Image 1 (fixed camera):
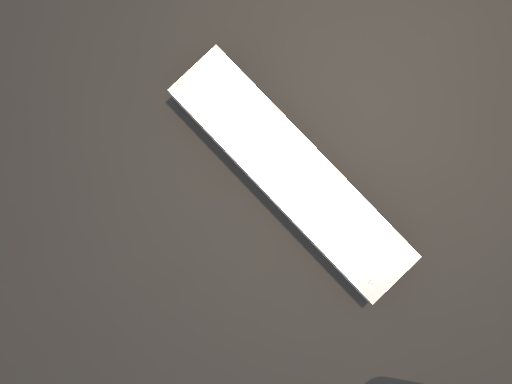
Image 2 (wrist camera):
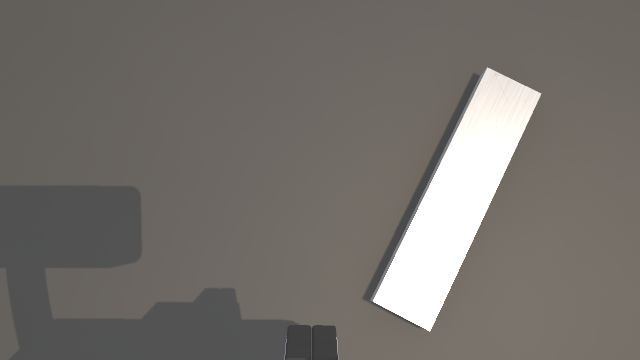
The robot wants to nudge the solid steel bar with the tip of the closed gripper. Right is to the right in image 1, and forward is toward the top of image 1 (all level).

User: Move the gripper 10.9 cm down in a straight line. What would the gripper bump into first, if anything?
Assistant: Nothing
